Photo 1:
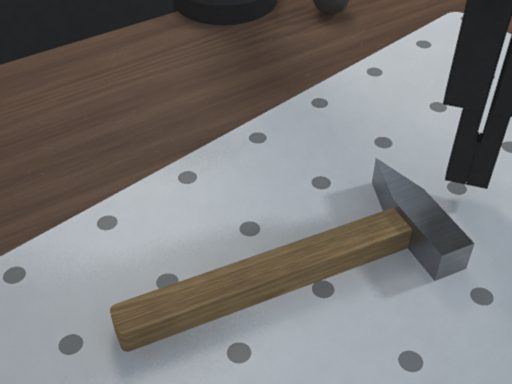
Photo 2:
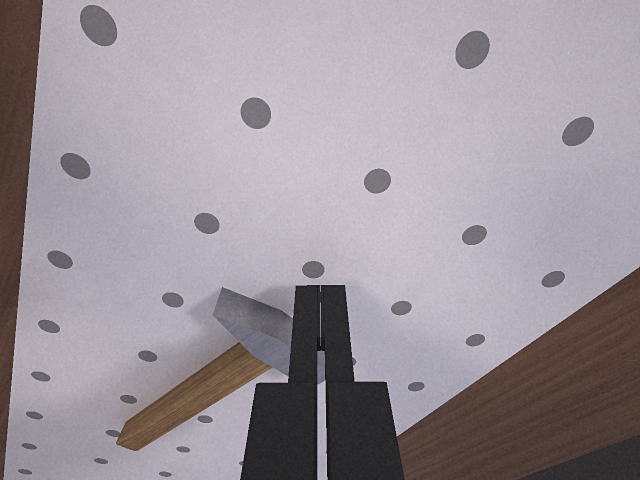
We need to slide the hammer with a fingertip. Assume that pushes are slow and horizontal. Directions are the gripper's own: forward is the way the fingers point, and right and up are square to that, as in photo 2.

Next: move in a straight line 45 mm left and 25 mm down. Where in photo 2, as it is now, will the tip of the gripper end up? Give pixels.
(238, 326)

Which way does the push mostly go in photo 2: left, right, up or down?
left

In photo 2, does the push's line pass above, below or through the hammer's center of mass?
Above it

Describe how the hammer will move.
It slides, and turns counterclockwise by about 25° (seen from above).
